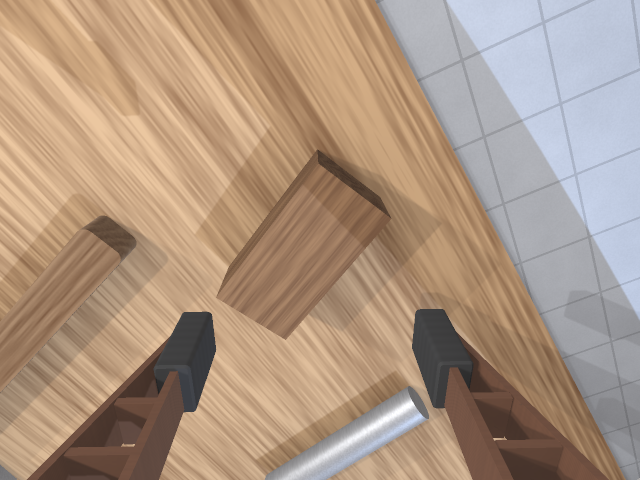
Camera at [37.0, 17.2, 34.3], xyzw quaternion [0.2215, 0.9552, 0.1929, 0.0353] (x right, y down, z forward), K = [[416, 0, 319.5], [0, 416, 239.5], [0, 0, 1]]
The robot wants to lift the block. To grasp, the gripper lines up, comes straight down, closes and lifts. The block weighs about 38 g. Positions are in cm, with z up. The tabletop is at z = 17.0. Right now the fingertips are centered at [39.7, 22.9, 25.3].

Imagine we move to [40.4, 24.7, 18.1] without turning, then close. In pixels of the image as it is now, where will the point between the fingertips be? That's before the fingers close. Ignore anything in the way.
[318, 270]

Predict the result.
A finger hits the block on the way in.

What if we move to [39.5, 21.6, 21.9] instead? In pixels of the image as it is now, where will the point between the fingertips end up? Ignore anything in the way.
[301, 235]

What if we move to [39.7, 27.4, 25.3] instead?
[382, 445]
